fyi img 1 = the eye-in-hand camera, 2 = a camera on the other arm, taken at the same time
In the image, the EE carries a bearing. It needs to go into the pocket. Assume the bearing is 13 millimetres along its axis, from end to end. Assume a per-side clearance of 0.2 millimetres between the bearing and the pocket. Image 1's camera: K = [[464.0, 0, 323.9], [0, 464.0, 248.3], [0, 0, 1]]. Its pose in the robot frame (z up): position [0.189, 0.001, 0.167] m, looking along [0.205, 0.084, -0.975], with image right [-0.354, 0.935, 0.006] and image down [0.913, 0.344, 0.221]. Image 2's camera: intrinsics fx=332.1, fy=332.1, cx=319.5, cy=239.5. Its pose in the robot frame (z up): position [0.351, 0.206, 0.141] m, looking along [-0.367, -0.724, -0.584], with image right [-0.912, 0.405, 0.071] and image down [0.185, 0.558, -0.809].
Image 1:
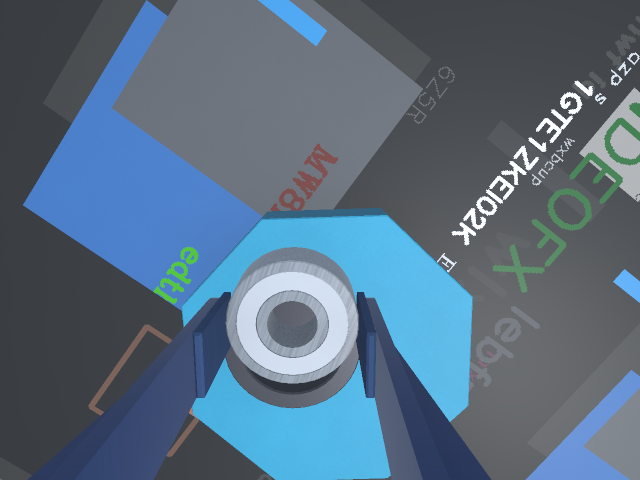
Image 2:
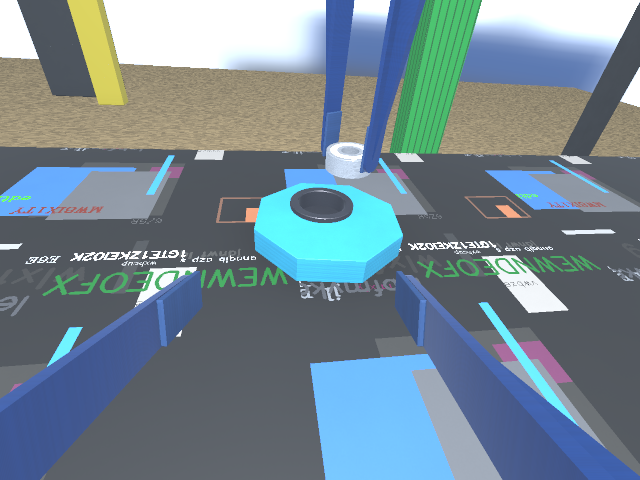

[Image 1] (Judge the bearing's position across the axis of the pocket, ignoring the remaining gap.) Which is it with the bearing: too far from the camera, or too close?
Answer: Too close to the camera, 23 mm.
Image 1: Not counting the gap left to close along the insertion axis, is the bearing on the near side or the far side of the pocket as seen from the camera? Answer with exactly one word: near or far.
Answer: near
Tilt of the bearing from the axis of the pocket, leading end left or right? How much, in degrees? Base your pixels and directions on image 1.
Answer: left, 1°
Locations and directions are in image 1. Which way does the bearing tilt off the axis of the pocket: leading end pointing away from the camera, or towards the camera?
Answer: towards
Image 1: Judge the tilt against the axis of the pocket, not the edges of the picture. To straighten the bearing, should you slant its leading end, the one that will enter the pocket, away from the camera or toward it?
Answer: away
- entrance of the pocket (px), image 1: [292, 347]
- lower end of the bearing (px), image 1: [294, 305]
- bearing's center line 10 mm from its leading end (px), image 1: [293, 319]
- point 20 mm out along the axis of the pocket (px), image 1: [288, 376]
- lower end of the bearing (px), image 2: [348, 167]
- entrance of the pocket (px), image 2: [321, 201]
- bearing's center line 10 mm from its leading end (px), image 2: [349, 155]
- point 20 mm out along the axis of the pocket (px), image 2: [324, 176]
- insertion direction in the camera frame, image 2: [-0.07, 0.81, 0.58]
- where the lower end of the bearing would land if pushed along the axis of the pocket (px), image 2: [344, 194]
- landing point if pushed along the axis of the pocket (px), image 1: [298, 282]
